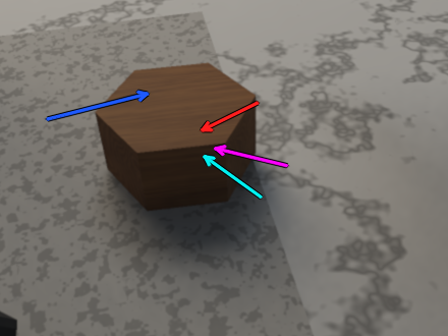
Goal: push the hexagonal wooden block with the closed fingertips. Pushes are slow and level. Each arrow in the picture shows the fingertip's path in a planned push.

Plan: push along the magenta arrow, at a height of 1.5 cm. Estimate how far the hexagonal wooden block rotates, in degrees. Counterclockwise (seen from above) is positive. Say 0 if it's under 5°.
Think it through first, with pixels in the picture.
The push goes from [286, 165] to [215, 148].
In the picture, it goes mostly left.
The center of mass is at [179, 133]. Projected to the push's height, it's at [180, 140].
The push's line passes through the center of mass.
Pushing left, through the center of mass, slides it with almost no turn.
Answer: 0
